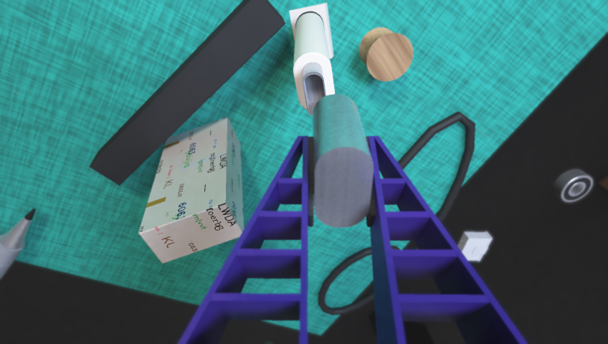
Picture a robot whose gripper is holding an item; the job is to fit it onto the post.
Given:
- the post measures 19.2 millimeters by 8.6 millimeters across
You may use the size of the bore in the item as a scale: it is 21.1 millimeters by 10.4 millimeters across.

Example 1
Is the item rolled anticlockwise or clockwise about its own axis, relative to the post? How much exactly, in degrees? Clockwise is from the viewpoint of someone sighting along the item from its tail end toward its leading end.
9.5° clockwise

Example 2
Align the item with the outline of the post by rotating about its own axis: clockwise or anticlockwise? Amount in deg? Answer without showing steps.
9.5° anticlockwise

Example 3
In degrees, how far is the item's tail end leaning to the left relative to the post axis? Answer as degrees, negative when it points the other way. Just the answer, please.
0.1

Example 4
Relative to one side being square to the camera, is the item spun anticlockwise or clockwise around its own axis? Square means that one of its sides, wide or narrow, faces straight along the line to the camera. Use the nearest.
clockwise

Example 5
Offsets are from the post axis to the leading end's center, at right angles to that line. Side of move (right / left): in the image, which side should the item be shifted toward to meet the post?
Left

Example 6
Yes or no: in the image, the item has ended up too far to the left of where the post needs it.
No

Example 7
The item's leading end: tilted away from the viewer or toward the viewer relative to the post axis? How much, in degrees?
2.2° away

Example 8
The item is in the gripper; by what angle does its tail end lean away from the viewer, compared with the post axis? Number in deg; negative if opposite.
-2.2
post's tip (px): (315, 95)
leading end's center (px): (334, 129)
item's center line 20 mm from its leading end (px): (338, 160)
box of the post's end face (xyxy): [302, 71, 327, 116]
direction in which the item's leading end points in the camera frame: [0.00, -0.54, 0.84]
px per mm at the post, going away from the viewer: 2.3
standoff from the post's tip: 29.7 mm
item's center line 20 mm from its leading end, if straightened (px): (339, 162)
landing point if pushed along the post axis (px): (329, 93)
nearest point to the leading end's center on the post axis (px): (317, 130)
